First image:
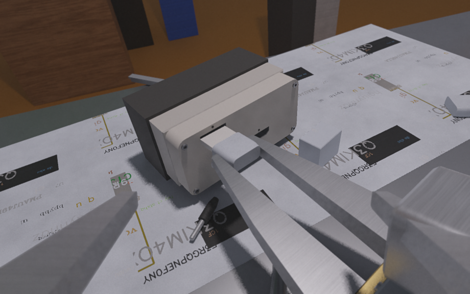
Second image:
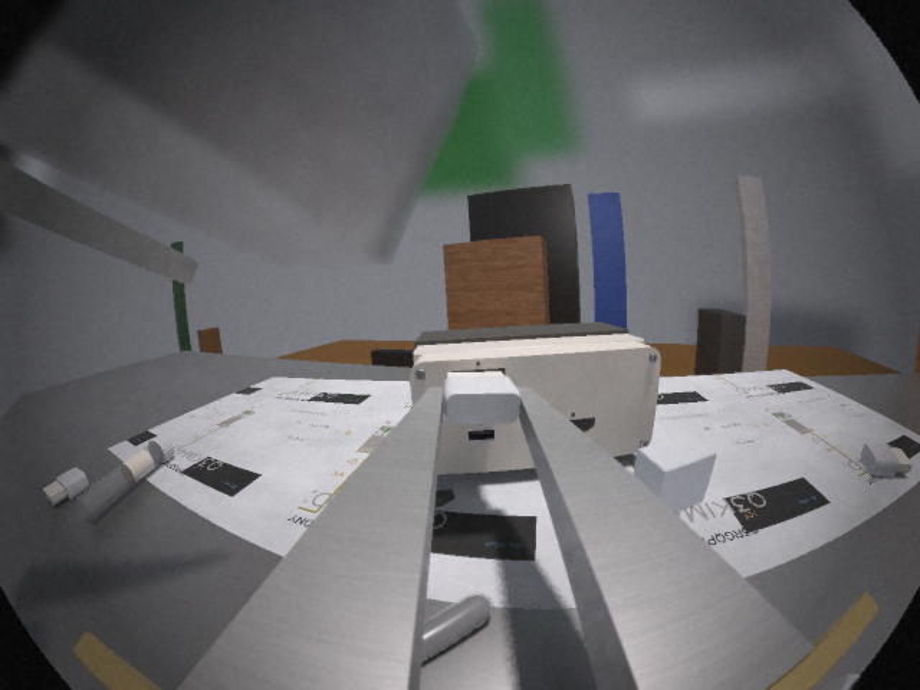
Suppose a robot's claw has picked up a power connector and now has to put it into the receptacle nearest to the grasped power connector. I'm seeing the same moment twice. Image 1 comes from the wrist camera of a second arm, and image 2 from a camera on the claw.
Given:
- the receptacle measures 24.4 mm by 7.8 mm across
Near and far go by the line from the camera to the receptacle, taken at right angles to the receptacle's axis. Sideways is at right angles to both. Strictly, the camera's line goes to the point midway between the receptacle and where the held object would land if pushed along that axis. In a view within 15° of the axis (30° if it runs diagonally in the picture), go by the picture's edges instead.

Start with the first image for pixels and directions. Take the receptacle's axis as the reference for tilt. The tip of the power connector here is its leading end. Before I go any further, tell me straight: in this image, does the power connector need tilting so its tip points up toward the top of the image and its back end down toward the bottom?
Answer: Yes

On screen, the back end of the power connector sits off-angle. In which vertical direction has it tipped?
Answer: Up

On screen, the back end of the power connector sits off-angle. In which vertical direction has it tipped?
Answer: Up

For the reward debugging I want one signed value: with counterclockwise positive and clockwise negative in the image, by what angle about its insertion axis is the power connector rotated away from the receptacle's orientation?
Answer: -3.4°

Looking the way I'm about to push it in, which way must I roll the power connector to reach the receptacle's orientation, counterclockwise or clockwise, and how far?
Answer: Counterclockwise, 3.4°.

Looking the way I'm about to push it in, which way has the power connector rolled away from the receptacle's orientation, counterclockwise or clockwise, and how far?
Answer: Clockwise, 3.4°.

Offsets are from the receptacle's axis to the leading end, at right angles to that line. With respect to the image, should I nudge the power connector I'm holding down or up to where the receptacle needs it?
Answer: up

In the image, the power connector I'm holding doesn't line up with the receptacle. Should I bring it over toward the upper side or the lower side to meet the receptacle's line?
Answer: upper

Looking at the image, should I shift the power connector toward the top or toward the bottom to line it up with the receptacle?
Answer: Shift it toward the top of the image.
